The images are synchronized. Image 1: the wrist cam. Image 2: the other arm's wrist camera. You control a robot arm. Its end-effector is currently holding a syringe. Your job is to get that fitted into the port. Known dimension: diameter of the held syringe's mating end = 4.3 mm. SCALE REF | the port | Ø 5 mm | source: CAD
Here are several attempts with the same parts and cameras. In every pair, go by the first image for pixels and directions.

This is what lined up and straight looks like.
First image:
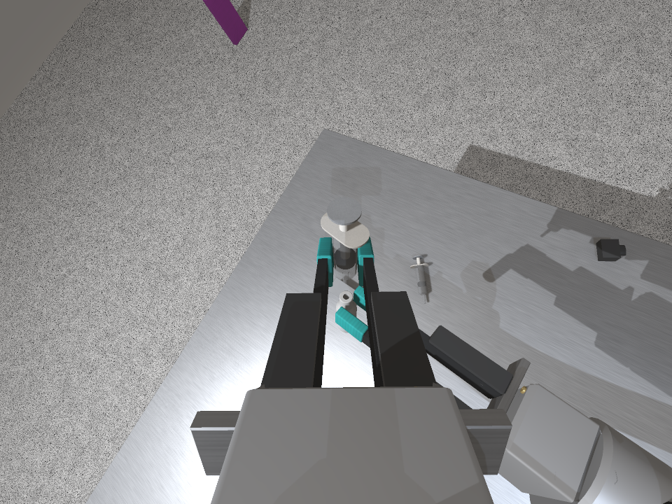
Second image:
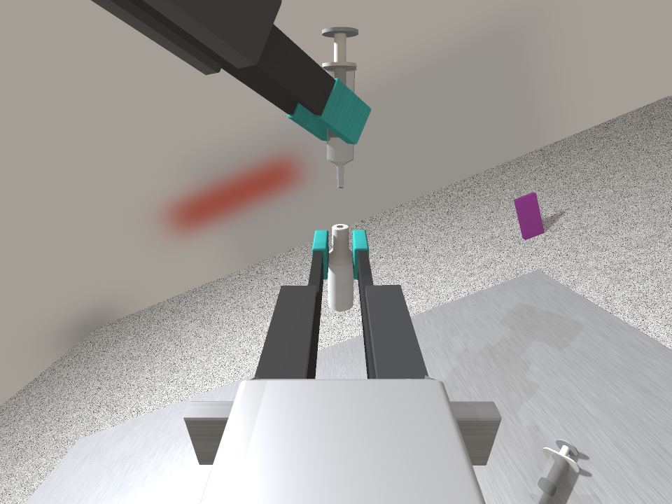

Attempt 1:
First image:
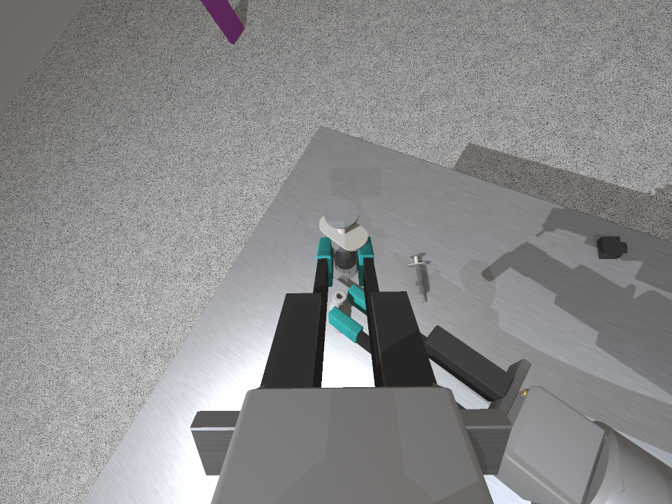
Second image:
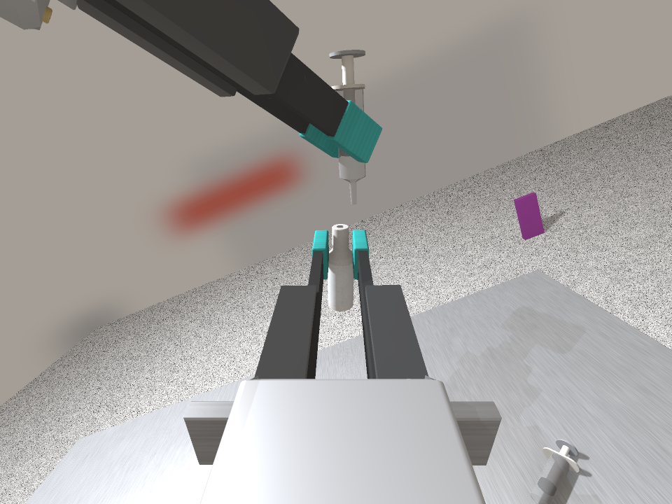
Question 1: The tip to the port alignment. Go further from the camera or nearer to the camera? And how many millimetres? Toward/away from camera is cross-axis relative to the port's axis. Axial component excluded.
Nearer, 5.3 mm
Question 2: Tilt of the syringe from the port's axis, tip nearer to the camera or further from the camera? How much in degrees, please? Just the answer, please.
Further, 3°
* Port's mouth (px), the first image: (339, 295)
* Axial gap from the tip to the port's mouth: 15.1 mm

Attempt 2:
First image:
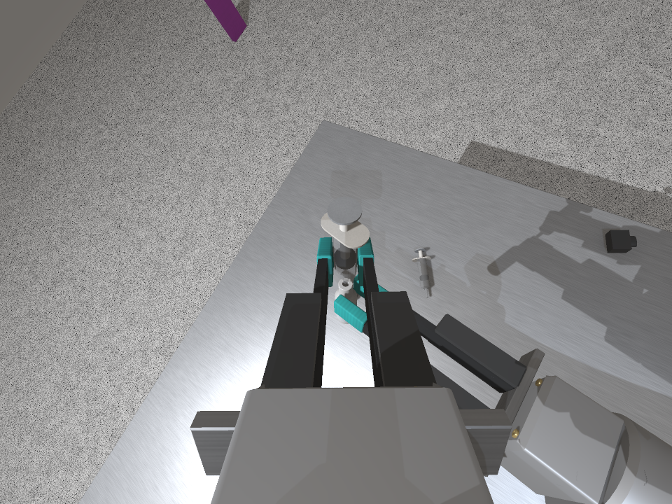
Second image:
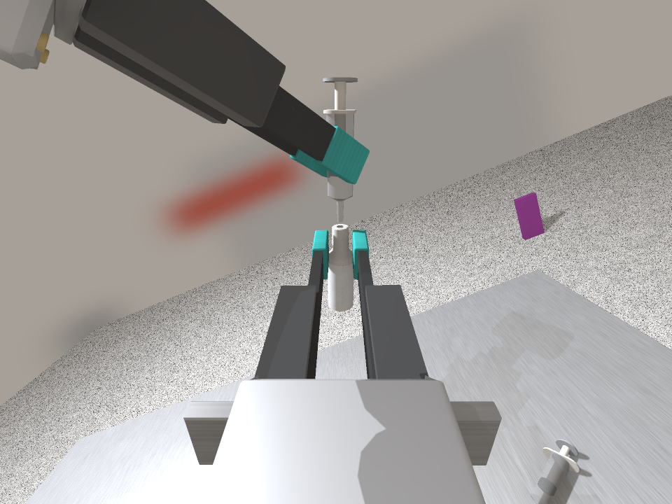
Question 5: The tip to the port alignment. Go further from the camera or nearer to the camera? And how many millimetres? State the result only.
Further, 0.2 mm
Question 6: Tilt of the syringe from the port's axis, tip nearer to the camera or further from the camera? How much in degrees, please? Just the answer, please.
0°
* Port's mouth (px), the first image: (345, 283)
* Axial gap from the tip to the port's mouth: 3.6 mm

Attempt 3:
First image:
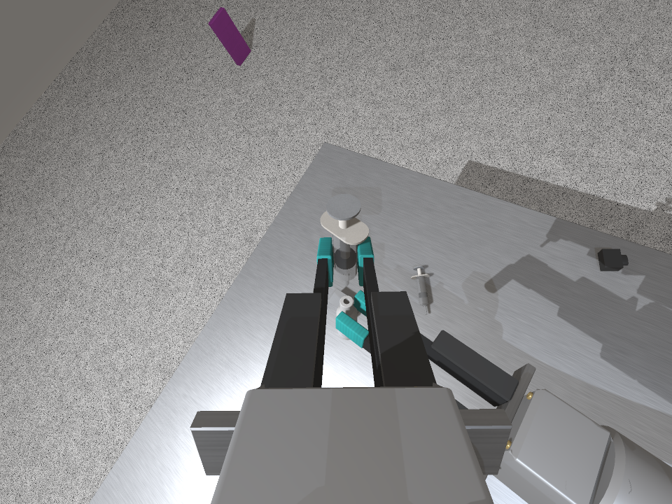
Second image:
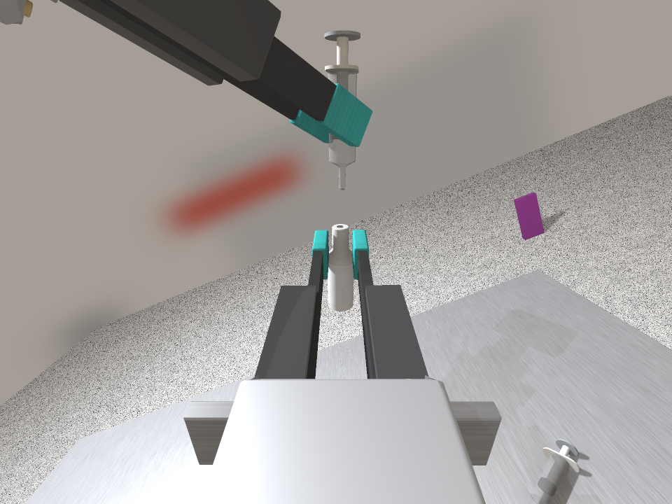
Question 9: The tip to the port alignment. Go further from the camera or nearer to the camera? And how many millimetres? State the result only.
Nearer, 1.4 mm
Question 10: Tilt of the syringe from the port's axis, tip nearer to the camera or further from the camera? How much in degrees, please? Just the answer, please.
Nearer, 1°
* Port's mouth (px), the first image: (346, 301)
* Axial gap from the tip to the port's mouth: 23.4 mm

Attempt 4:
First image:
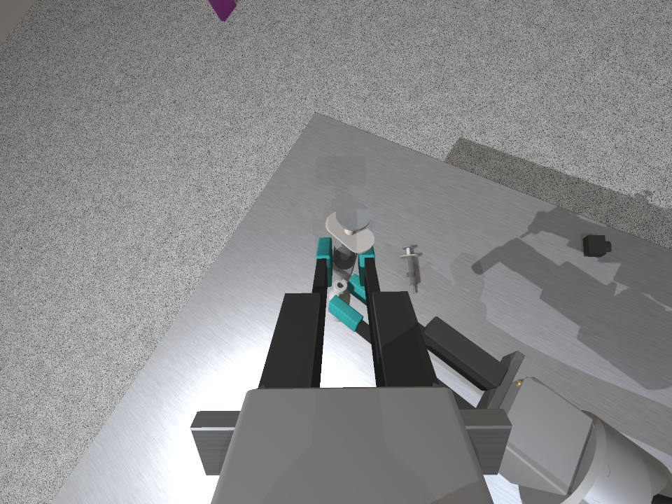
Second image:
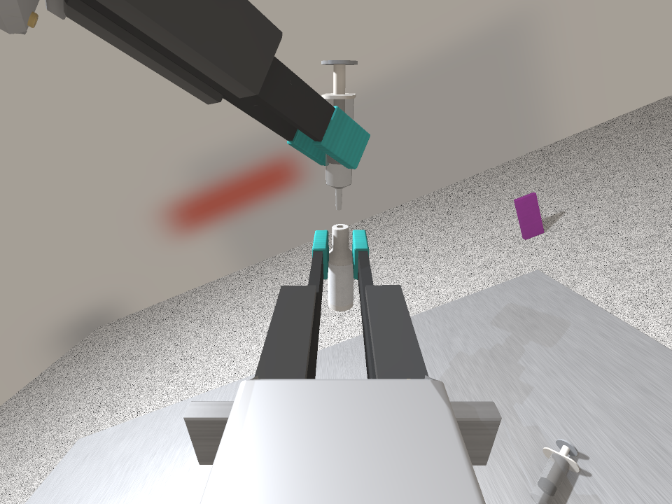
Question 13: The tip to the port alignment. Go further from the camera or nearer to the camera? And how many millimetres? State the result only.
Further, 0.7 mm
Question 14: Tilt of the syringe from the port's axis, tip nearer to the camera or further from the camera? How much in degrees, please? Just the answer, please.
Further, 2°
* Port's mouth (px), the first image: (340, 284)
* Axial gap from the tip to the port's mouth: 11.2 mm

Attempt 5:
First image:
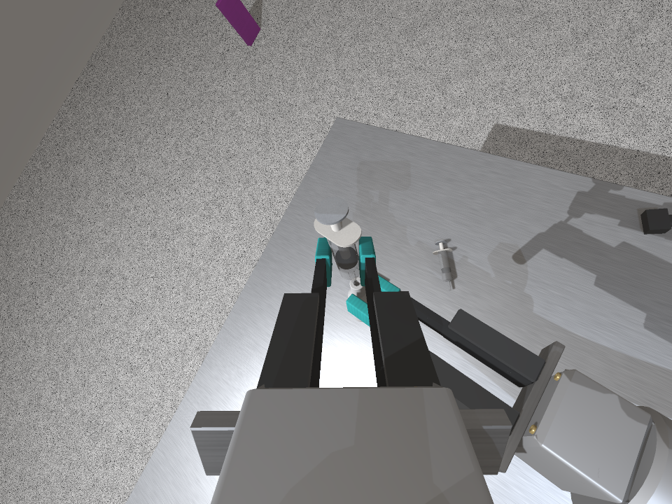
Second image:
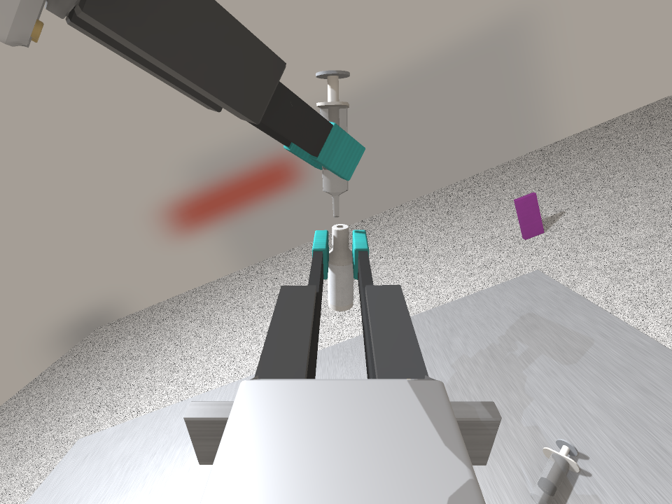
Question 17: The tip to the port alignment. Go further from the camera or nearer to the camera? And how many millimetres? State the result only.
Further, 2.2 mm
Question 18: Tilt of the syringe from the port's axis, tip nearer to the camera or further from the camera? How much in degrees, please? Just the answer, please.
Nearer, 2°
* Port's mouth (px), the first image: (356, 283)
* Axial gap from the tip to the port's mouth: 6.7 mm
